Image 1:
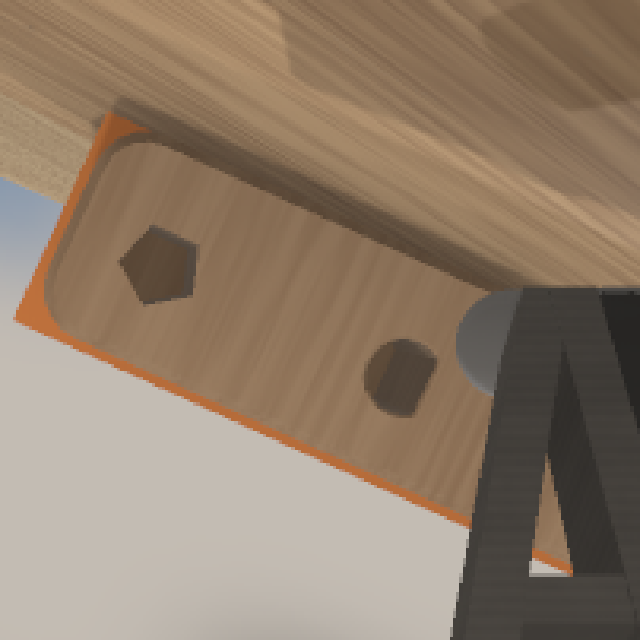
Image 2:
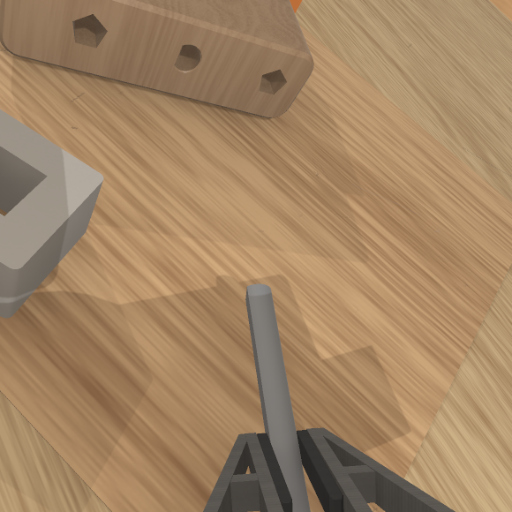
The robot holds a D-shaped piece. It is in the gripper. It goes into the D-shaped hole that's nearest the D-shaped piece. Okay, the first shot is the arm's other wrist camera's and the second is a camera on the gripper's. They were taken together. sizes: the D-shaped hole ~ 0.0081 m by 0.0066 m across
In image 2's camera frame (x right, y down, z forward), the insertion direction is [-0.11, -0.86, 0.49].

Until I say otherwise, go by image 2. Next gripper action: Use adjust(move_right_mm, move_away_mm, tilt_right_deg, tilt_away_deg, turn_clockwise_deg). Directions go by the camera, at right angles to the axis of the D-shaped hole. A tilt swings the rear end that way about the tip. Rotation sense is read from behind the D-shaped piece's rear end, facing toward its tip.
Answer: adjust(-4.3, -7.0, 3, 0, 24)
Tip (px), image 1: (509, 344)
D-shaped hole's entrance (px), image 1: (404, 377)
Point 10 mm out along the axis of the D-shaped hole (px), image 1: (420, 382)
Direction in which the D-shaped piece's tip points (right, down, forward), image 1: [-0.02, 0.00, 1.00]
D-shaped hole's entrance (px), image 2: (186, 58)
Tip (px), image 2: (255, 292)
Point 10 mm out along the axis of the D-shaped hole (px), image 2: (191, 81)
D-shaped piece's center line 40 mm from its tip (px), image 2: (284, 474)
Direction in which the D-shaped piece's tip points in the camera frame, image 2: [-0.06, -0.88, 0.48]
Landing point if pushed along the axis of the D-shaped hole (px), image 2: (205, 75)
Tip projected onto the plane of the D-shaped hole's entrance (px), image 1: (354, 318)

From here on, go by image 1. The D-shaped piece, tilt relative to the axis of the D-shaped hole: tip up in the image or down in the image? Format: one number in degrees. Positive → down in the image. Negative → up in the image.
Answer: 0.8
